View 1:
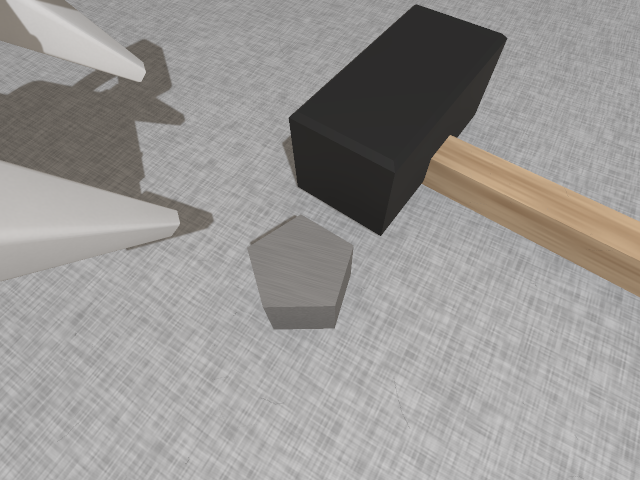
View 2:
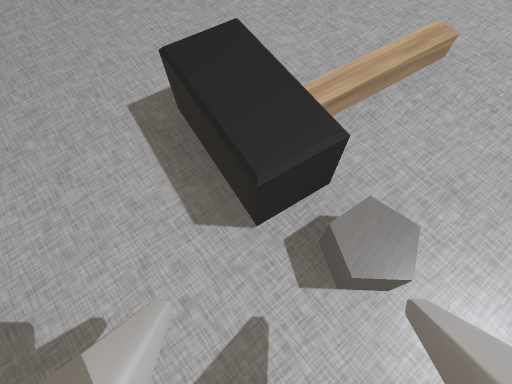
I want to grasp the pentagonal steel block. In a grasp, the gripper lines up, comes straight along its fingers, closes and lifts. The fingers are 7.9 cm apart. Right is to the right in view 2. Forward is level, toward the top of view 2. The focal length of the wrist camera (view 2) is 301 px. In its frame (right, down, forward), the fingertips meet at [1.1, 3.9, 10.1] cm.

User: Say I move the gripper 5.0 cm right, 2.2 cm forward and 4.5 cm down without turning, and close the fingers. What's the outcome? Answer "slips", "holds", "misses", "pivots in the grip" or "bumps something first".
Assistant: holds

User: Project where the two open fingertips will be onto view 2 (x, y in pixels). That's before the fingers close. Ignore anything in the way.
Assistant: [298, 272] and [455, 271]

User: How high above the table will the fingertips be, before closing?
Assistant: 2.7 cm
